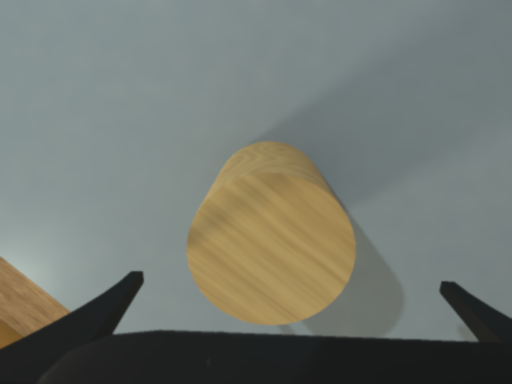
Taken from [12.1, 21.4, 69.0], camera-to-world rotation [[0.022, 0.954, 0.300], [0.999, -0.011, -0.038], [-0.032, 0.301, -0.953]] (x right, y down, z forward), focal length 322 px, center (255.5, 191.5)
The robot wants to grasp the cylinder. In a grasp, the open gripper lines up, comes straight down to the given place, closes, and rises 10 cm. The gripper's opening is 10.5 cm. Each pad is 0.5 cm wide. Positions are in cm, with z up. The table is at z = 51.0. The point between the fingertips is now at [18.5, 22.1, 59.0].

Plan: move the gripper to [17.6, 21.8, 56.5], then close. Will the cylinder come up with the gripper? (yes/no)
yes

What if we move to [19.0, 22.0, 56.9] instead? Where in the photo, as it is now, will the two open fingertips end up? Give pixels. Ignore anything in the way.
[160, 259] and [411, 267]

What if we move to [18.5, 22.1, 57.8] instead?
[154, 260] and [424, 268]

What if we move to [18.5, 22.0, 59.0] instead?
[139, 276] and [436, 286]

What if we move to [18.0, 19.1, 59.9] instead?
[40, 276] and [361, 287]

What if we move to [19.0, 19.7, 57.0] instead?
[104, 260] and [353, 268]

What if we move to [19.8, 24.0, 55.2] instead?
[214, 257] and [435, 264]
